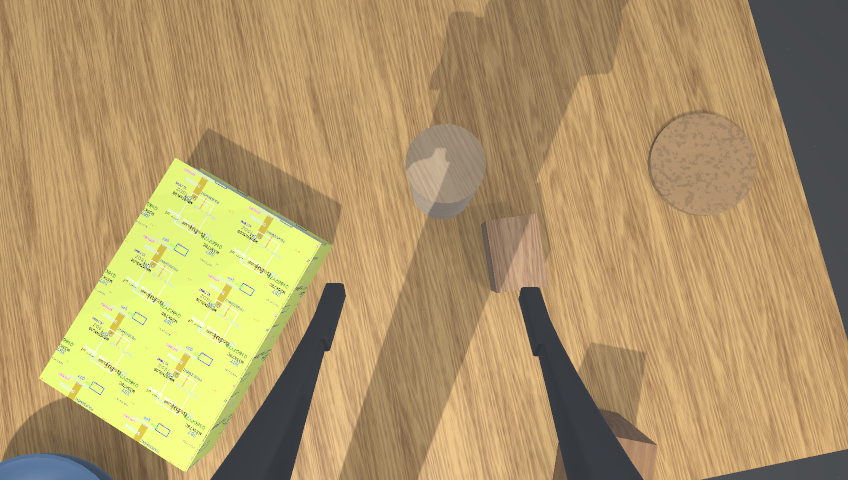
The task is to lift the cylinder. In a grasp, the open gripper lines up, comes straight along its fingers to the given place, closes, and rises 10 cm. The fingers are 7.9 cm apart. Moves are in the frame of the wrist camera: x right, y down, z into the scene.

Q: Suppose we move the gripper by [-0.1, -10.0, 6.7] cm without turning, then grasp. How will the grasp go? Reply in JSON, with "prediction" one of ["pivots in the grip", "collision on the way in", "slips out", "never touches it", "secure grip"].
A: {"prediction": "slips out"}
